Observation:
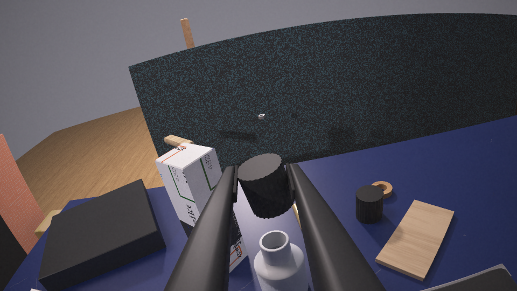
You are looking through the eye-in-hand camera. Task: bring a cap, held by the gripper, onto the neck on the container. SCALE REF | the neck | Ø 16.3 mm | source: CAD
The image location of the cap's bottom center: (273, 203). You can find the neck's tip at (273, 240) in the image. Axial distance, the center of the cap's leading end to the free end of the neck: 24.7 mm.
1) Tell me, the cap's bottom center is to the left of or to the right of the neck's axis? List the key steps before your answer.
Bottom at (273, 203), neck at (273, 240)
Gap along the axis ≈ 24.7 mm
Pushed straight on, it lands at (281, 239)
Its miss has a component of 7.2 px to the right
Scale that way ≈ 1.87 px/mm
Offset = 7.2 / 1.87 = 3.9 mm
Answer: right
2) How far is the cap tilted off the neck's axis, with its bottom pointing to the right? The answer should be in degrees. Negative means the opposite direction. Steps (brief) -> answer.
Bottom at (273, 203)
20 mm back along its center line: (259, 169)
If it were straight, that would be at (265, 168)
The difference has a component of 6.0 px to the left
At about 2.24 px/mm, that's 6.0 / 2.24 = 2.7 mm
Its rear end leans asin(2.7 / 20) = 8° that way, so its bottom points to the right
Answer: 8
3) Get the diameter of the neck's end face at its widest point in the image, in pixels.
30 px
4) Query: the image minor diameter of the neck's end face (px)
21 px
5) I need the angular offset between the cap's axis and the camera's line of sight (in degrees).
54°
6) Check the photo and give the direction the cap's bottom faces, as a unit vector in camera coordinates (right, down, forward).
[0.33, 0.85, 0.41]
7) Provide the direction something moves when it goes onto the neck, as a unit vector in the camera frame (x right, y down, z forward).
[0.20, 0.89, 0.42]
